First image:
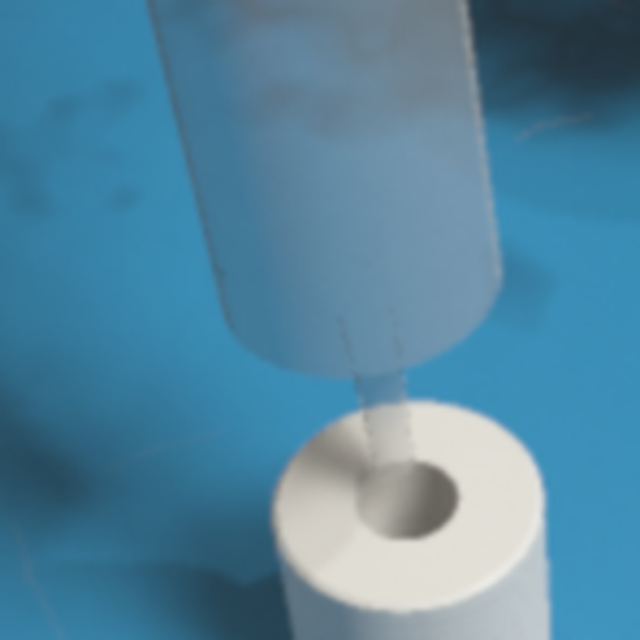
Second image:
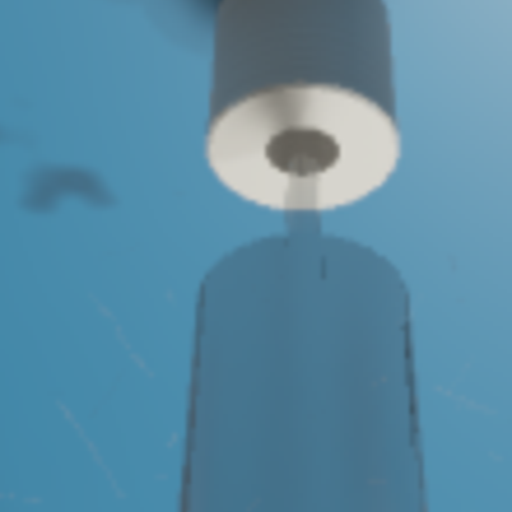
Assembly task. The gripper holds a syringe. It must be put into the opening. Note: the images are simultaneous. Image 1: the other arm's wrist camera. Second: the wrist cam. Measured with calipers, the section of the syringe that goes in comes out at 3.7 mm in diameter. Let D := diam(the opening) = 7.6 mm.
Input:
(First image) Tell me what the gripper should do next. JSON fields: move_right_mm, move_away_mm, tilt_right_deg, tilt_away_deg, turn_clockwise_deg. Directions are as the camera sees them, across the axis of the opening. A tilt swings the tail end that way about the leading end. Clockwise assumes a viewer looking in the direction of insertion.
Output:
{"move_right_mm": 0.6, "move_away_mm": -1.1, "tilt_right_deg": 3, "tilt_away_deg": -5, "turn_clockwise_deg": 0}
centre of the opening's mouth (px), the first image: [407, 499]
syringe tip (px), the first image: [394, 462]
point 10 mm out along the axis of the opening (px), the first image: [396, 406]
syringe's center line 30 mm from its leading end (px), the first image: [330, 121]
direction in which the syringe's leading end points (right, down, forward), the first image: [0.06, 0.64, 0.76]
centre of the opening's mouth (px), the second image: [302, 151]
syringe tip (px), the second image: [303, 166]
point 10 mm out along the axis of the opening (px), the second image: [302, 233]
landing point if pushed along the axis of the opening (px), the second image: [303, 143]
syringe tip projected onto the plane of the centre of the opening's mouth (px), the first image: [398, 489]
